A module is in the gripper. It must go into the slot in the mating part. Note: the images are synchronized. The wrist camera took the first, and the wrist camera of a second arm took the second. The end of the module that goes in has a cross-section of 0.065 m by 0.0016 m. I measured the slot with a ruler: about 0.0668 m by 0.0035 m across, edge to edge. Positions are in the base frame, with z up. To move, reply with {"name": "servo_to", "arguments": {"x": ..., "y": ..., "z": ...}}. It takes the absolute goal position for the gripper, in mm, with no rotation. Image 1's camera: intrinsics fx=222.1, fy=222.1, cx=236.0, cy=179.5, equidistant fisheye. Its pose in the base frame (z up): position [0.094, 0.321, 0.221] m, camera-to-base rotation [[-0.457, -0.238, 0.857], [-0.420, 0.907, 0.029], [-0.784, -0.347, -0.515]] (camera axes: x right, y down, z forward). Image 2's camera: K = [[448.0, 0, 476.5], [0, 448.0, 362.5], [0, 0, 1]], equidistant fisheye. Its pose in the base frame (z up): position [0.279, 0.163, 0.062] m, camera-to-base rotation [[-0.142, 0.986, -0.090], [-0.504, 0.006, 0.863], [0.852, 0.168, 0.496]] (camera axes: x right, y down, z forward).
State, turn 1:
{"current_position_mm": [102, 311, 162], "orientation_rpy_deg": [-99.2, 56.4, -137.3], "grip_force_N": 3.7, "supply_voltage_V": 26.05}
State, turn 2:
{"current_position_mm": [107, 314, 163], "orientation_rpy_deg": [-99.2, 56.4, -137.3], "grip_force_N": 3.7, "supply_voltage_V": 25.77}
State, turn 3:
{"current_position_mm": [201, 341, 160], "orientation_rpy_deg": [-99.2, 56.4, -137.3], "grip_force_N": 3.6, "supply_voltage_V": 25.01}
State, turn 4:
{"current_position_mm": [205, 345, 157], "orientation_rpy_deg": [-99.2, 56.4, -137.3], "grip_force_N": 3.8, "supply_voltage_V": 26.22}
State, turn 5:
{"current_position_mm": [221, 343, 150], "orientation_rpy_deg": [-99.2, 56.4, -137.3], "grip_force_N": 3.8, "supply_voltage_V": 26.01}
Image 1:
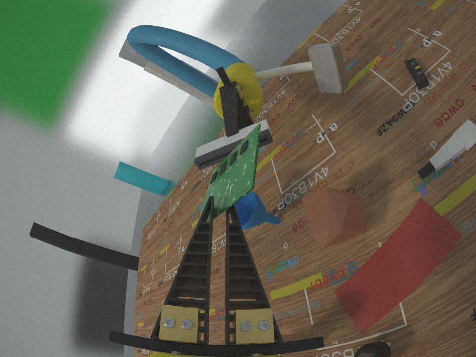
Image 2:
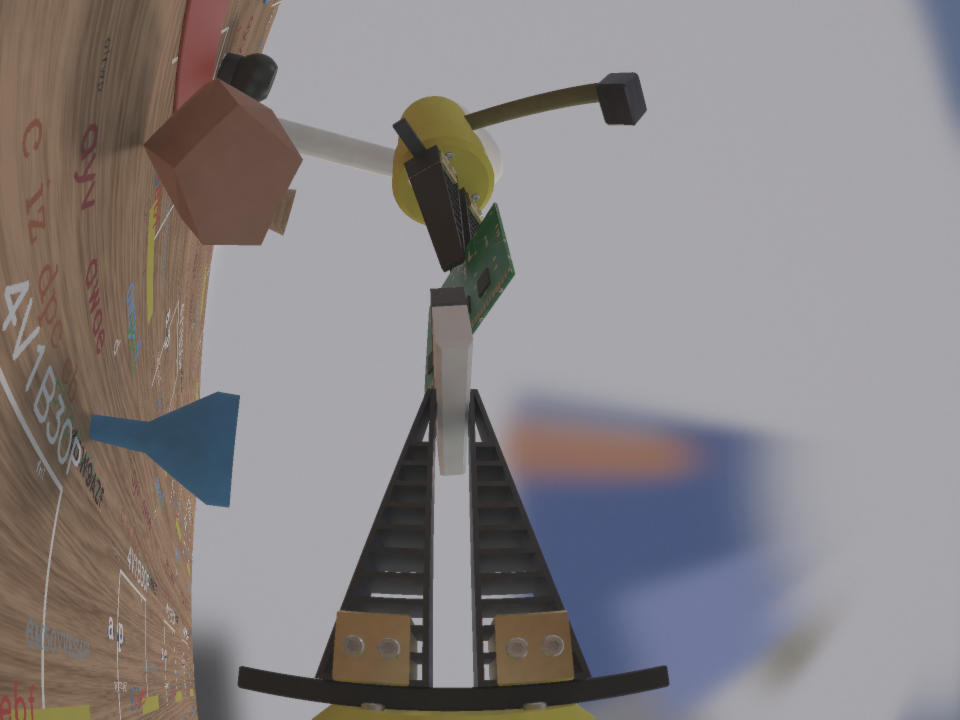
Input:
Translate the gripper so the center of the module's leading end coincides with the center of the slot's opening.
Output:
{"name": "servo_to", "arguments": {"x": 231, "y": 346, "z": 146}}
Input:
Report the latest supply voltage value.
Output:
26.01 V
